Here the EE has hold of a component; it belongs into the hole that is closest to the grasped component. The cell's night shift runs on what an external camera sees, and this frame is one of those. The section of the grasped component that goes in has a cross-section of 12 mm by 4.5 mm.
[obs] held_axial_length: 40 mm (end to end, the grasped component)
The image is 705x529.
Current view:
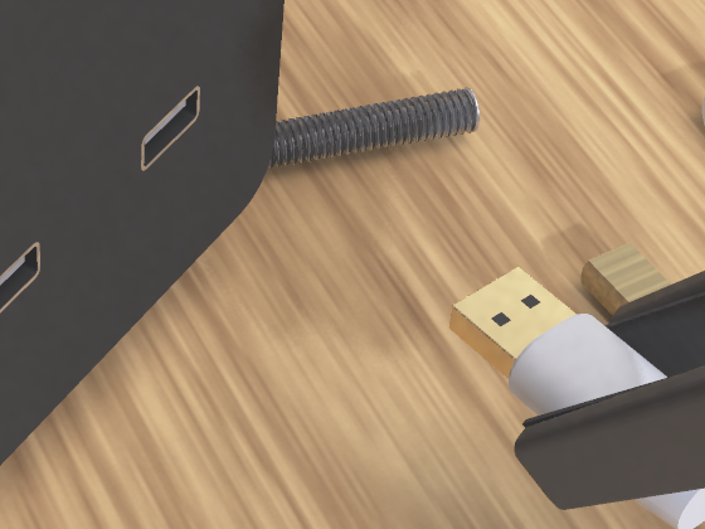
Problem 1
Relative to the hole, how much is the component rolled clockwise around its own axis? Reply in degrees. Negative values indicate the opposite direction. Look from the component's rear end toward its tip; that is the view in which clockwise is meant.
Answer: 1
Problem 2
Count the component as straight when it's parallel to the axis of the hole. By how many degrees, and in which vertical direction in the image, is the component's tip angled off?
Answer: 13° up
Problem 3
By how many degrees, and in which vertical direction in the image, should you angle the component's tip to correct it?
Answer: 13° down
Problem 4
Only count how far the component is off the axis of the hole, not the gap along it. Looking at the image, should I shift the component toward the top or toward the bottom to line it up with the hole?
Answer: Shift it toward the top of the image.
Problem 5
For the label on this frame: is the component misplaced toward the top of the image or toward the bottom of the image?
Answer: Bottom
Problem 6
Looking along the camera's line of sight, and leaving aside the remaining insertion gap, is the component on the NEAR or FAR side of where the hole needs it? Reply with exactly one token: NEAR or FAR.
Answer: FAR
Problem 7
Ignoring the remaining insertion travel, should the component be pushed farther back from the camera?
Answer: No.
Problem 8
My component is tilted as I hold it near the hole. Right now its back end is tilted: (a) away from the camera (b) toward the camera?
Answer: b
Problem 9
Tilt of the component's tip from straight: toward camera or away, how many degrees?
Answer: Away, 12°
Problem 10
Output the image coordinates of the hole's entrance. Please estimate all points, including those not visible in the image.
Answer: (170, 128)
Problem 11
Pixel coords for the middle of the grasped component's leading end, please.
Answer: (482, 296)
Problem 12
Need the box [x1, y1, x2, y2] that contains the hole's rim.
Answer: [143, 88, 197, 168]
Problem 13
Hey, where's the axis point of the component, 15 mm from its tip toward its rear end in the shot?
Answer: (565, 365)
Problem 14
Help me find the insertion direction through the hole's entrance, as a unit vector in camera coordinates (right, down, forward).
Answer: [-0.80, -0.41, 0.43]
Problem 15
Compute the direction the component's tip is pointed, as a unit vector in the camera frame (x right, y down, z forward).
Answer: [-0.59, -0.56, 0.59]
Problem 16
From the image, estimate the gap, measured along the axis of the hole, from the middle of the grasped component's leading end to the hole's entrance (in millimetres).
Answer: 46.5
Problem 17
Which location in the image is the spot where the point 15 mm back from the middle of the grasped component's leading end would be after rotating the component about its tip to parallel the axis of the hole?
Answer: (586, 346)
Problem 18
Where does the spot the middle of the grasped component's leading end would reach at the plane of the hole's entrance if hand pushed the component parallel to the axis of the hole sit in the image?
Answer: (190, 153)
